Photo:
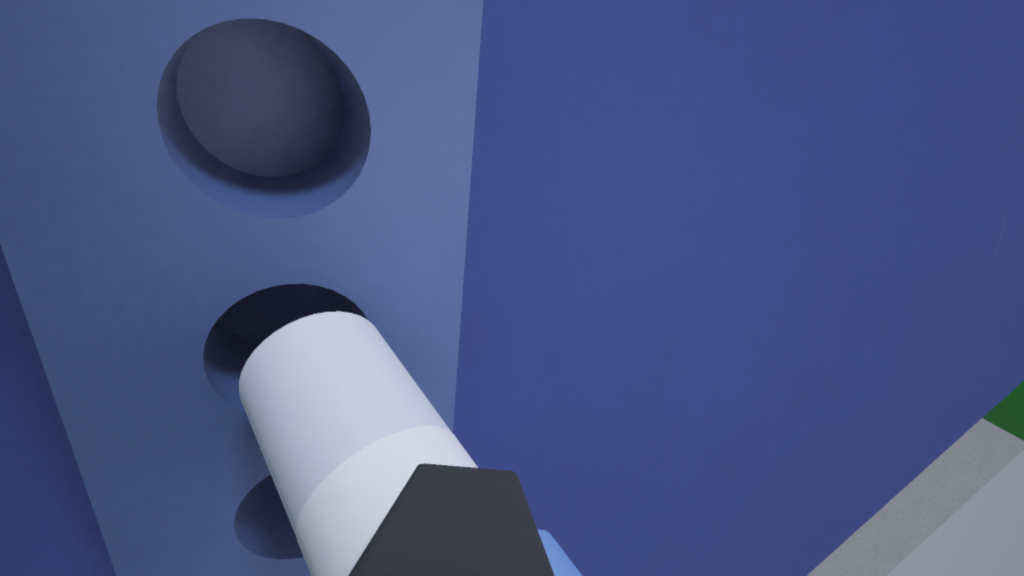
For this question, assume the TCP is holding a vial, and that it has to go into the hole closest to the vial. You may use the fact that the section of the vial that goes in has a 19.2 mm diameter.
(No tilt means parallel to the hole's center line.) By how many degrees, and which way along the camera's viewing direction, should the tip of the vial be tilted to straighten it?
11° away from the camera
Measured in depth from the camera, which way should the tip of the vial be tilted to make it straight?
Away from the camera
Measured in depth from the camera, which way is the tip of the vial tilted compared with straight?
Toward the camera
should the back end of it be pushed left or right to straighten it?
left
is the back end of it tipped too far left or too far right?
right
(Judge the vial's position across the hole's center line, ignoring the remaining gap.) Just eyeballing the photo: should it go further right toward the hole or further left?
It should go further left.
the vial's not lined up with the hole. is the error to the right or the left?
to the right
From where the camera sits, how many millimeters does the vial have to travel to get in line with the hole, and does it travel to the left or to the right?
2.2 mm, to the left
